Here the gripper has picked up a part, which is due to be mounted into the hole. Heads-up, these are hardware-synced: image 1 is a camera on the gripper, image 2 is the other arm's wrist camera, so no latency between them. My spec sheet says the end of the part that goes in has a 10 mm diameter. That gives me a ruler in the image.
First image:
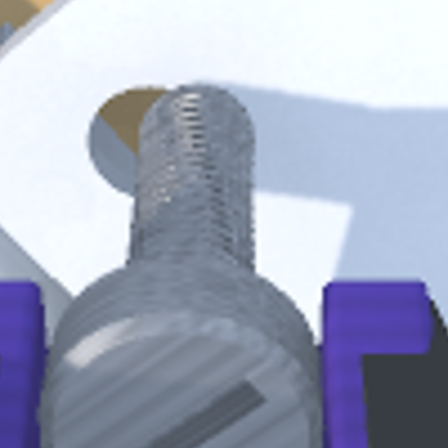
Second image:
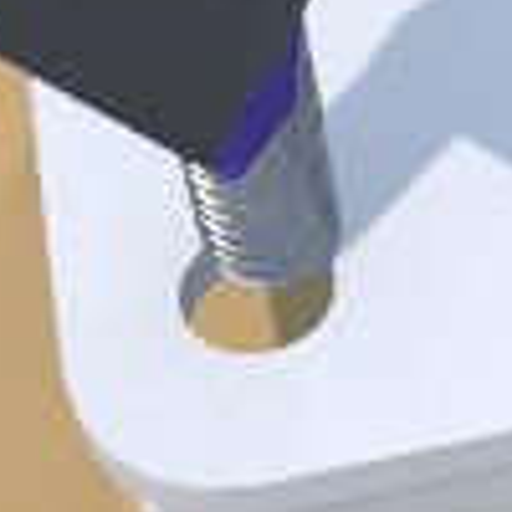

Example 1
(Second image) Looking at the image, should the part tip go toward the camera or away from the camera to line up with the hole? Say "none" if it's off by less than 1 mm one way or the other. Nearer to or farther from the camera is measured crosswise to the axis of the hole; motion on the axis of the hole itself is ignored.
toward

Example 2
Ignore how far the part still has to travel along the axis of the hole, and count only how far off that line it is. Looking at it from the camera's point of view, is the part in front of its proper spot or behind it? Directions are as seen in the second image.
behind

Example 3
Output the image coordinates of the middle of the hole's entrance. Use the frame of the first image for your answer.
[150, 143]

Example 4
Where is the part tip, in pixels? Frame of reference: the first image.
[198, 132]

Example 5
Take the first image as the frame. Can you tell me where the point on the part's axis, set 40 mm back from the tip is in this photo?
[181, 409]

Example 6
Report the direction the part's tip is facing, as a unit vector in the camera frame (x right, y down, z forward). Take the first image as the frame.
[0.01, -0.58, 0.82]

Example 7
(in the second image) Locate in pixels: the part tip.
[272, 237]

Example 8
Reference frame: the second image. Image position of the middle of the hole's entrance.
[257, 289]

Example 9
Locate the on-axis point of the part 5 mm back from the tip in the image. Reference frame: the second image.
[262, 192]

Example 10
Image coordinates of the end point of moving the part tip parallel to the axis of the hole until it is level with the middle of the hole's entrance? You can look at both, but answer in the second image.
[273, 239]

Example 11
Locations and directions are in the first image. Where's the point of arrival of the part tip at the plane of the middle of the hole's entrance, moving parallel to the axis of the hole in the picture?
[198, 131]
